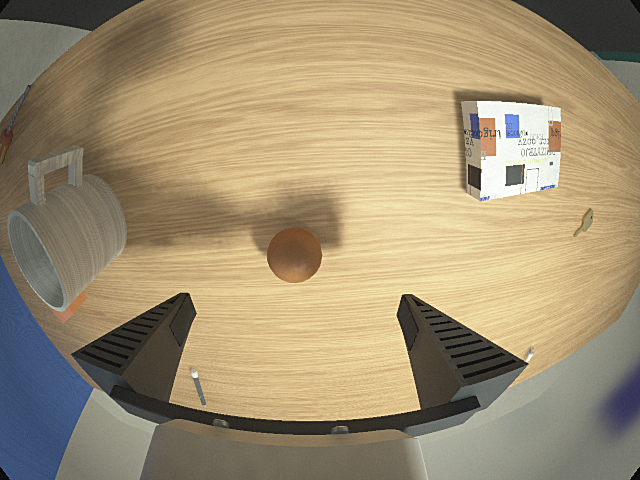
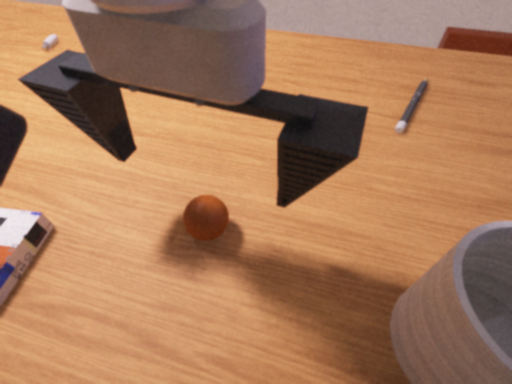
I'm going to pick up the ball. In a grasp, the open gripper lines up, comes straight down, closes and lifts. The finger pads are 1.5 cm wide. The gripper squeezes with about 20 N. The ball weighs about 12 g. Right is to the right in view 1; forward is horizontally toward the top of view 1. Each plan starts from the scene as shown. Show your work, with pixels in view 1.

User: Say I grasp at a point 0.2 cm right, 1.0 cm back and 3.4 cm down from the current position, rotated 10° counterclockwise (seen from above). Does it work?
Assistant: Open fingertips: [223, 292] and [384, 268]
Their height above the table: 2.1 cm
Way in: clear.
The fingers overlap it by 0.9 cm from their tips.
They meet a corner or a slope.
That's too steep for friction to hold.
Answer: No

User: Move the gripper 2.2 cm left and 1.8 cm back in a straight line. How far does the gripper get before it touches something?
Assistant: Path of the gripper's tip: [292, 308] to [254, 331]
Height above the table: 5.6 cm to 5.6 cm
Nothing is in the way.
Answer: All the way
